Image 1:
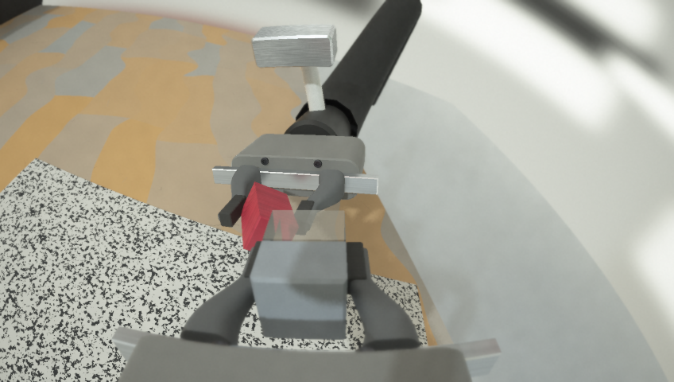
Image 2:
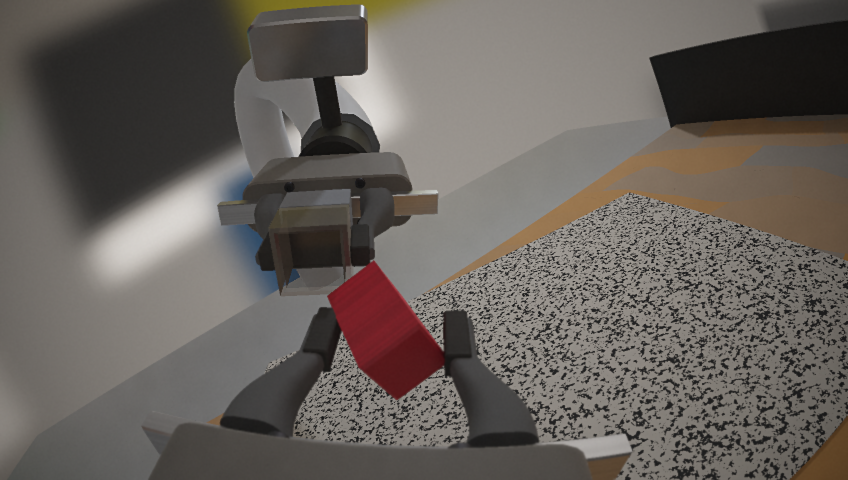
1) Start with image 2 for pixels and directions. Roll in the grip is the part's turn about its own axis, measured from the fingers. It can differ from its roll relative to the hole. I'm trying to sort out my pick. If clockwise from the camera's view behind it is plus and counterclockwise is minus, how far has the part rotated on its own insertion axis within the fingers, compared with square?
-30°

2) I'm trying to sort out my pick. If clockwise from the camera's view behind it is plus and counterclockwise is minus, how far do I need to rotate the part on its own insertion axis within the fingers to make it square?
30°

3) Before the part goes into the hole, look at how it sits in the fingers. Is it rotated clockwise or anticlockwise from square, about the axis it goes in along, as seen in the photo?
It's rotated anticlockwise from square.

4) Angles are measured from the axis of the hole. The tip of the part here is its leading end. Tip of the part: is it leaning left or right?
Left.

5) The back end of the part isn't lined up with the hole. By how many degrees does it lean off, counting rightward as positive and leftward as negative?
+17°

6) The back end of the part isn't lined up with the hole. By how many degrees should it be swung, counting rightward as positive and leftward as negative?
-17°

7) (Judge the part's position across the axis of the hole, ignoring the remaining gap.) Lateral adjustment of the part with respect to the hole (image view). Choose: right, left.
Left

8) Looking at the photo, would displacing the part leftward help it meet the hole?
Yes

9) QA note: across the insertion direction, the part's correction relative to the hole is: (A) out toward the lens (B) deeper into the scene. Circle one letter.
A

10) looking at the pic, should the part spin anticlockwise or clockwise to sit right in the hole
clockwise

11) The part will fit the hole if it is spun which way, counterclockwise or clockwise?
clockwise
